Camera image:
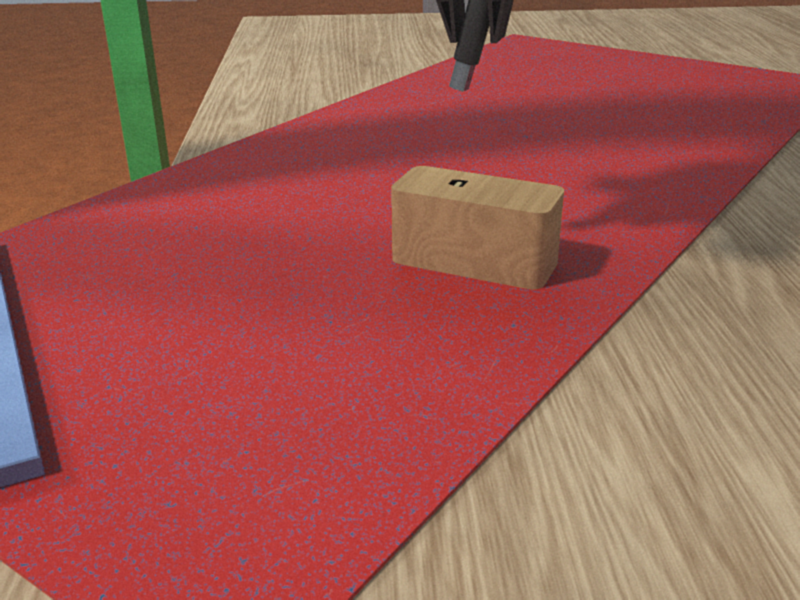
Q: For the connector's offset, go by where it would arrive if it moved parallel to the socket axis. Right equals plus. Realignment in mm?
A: 1.0 mm
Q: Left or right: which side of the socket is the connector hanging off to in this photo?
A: left
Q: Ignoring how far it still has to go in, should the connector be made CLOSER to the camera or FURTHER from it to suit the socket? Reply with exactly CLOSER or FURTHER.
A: CLOSER
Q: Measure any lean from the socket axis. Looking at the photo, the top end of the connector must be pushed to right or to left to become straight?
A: left
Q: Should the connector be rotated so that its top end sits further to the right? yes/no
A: no
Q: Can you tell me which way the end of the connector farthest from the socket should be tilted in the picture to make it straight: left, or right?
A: Left
